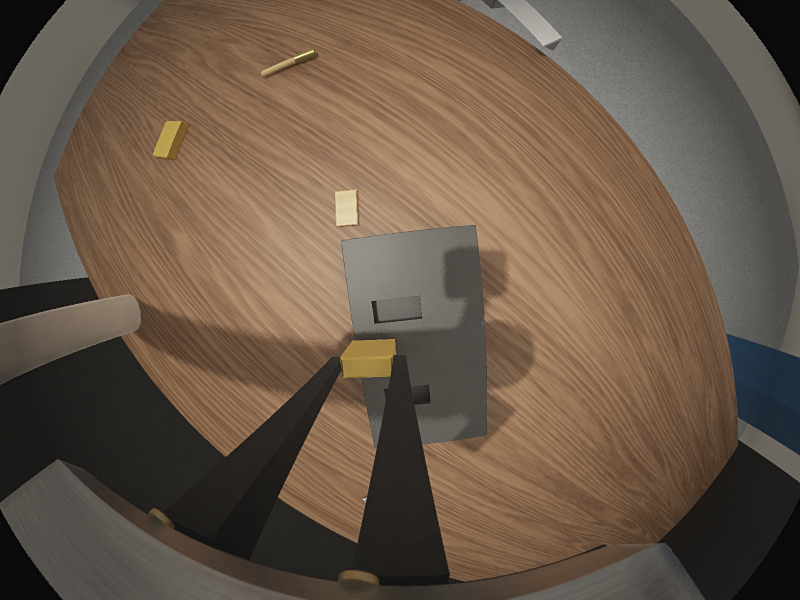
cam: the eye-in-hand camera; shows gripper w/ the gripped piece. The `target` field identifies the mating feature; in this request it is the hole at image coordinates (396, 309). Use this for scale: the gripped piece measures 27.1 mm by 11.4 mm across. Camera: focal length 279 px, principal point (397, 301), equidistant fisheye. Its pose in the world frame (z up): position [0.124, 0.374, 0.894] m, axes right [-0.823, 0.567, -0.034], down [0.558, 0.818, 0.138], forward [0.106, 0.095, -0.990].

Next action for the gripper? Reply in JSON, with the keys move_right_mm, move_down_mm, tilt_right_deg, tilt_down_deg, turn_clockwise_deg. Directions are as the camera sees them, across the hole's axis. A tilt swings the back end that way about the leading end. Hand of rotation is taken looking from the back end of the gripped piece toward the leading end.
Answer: {"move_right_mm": 14.3, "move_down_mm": -24.4, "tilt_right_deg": -1, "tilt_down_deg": 2, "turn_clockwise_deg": -4}

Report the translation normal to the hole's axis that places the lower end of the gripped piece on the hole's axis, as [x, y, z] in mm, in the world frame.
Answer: [-25.6, -12.0, 0.0]

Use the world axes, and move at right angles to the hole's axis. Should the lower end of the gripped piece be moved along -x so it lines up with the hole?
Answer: Yes

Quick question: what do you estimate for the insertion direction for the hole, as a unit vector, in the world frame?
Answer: [0.00, 0.00, -1.00]

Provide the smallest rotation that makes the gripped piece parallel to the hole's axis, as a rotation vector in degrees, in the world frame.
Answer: [-1, 2, 0]
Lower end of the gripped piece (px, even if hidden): (374, 348)
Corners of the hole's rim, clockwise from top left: (371, 301), (419, 295), (422, 318), (374, 323)
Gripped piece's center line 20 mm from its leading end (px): (370, 357)
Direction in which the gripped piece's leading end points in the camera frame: [0.02, -0.10, 0.99]

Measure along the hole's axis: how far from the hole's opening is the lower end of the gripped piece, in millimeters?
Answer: Unclear when looking along the axis: roughly 0 to 10 mm. A look from the side would help.
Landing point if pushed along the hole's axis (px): (374, 347)
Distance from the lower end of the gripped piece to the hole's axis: 28.3 mm
